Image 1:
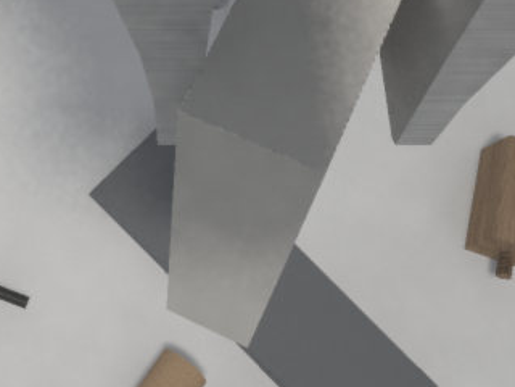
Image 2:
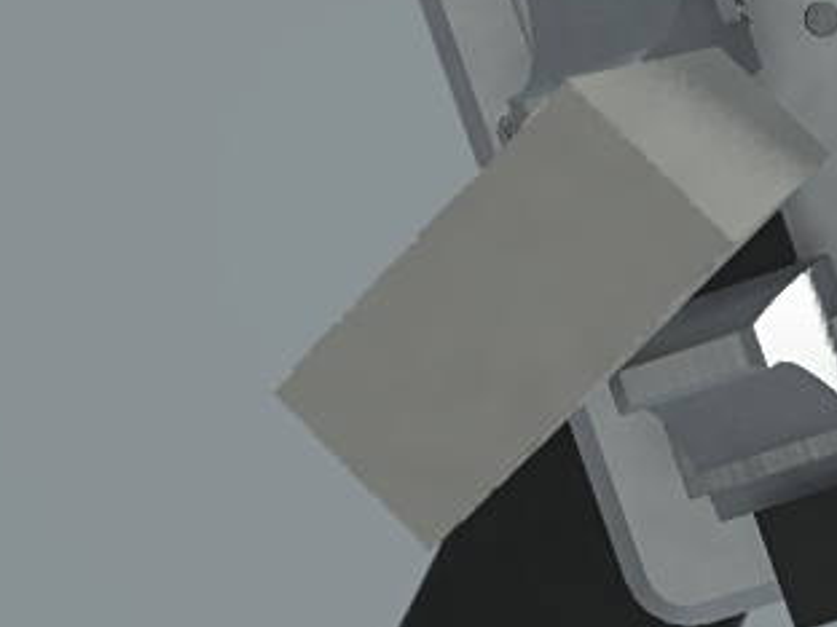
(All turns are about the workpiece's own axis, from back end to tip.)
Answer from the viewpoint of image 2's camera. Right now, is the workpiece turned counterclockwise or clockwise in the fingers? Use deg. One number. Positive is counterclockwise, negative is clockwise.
26
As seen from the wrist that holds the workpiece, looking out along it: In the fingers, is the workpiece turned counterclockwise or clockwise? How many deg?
Clockwise, 26°
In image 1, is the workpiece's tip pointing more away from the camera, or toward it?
Away
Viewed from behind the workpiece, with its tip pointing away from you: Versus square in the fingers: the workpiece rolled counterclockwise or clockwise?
Clockwise
